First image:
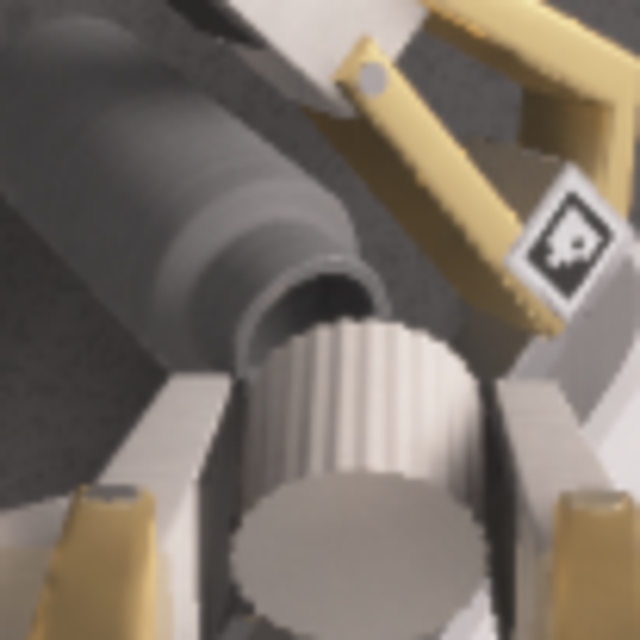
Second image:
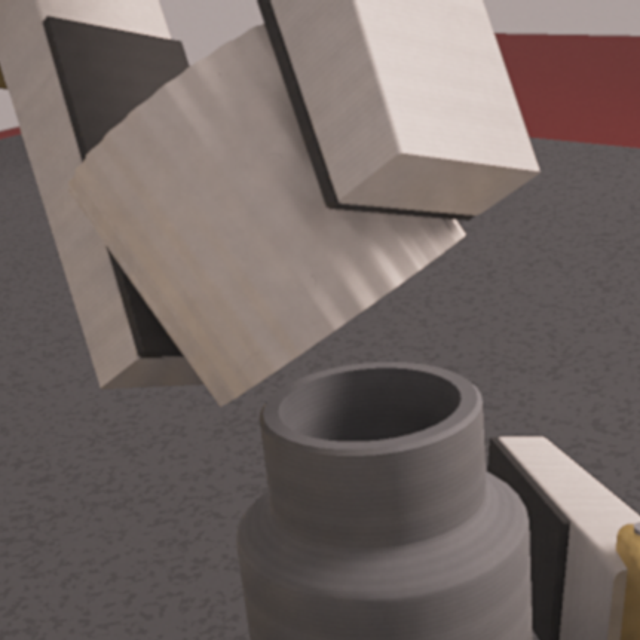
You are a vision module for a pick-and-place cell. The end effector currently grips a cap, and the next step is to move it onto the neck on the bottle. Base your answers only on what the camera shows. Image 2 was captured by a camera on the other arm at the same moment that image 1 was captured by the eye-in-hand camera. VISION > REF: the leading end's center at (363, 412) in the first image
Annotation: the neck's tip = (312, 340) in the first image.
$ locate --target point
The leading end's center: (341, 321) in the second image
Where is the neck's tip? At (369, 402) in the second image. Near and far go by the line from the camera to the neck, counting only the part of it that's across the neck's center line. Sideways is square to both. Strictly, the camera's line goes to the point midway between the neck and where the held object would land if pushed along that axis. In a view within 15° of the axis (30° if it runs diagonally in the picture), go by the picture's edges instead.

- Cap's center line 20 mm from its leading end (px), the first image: (360, 538)
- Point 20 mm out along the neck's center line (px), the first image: (409, 430)
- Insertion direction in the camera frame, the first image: [-0.58, -0.50, 0.64]
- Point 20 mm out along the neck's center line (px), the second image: (351, 199)
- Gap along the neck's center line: 9.9 mm
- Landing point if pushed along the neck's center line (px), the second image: (350, 421)
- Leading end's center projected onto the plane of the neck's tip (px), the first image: (318, 369)

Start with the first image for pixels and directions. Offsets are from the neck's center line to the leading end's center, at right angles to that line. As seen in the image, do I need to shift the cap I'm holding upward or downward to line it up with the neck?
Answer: upward

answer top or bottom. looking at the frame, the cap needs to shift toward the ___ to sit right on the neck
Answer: top

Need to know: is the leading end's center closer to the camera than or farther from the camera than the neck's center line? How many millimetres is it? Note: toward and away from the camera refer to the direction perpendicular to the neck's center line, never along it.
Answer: Farther, 3.9 mm

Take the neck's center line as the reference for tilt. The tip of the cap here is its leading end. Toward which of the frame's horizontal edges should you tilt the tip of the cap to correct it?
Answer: Toward the bottom edge

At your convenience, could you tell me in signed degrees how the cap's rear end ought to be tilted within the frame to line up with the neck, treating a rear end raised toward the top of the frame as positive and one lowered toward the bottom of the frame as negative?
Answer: +29°

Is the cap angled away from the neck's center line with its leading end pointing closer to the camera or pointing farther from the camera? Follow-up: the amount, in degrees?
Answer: Farther, 18°

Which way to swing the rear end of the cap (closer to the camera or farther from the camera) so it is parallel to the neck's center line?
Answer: Farther
